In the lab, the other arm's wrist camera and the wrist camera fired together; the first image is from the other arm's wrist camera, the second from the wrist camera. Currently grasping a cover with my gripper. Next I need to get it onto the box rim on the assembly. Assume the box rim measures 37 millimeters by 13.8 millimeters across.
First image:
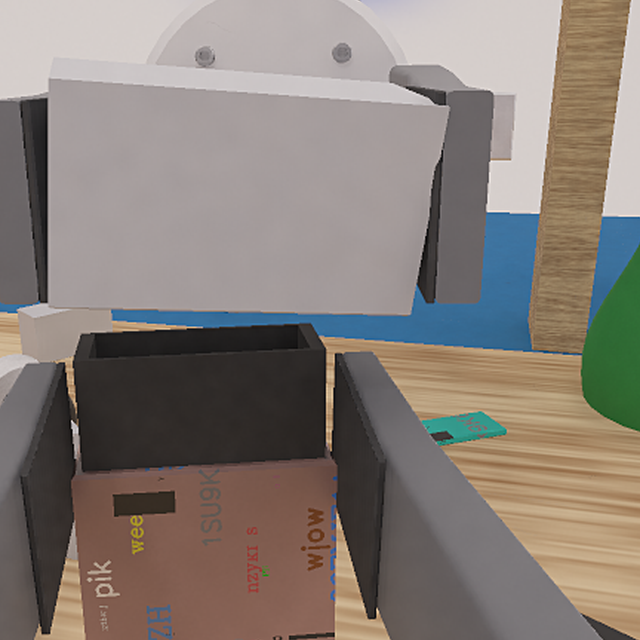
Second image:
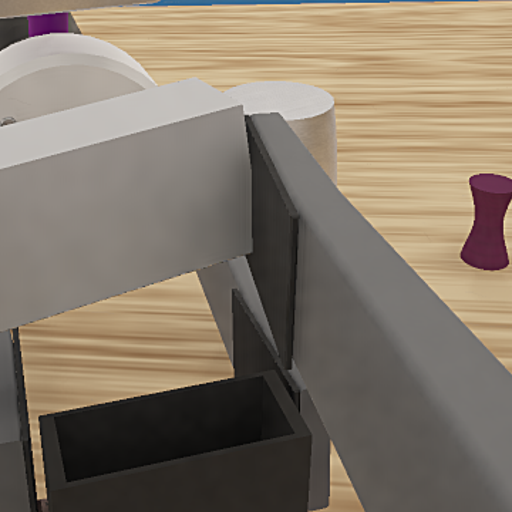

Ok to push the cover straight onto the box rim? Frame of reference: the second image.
Not yet. Tilt the cover's back end 7° right and 5° toward the camera, pivoting on its leading end. Roll it 5° clockwise, as seen from its back end. Shift the cover 7 mm right and 20 mm toward the camera. Then guide it straight on.
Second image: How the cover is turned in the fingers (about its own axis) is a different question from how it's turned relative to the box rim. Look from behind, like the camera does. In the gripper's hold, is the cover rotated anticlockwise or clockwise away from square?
It's rotated anticlockwise by 14 degrees.
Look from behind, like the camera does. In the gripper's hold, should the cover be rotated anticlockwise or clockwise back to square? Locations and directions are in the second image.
It should be rotated clockwise by 14 degrees.
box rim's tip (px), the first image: [198, 341]
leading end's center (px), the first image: [223, 284]
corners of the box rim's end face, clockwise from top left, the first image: [81, 333], [310, 322], [326, 349], [72, 361]
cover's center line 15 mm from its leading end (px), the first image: [234, 163]
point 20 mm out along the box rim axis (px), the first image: [193, 210]
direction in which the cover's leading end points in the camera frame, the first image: [-0.09, 0.91, 0.40]
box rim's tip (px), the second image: [172, 425]
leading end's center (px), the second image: [117, 264]
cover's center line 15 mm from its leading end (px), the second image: [101, 178]
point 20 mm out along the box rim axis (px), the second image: [169, 310]
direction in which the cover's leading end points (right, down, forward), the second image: [0.17, 0.94, 0.30]
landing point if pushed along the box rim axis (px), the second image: [121, 334]
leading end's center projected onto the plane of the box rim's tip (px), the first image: [226, 390]
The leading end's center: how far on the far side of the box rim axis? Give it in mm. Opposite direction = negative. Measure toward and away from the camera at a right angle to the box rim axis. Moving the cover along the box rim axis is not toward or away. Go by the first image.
-21
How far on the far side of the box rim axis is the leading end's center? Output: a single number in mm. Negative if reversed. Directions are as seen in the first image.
-21
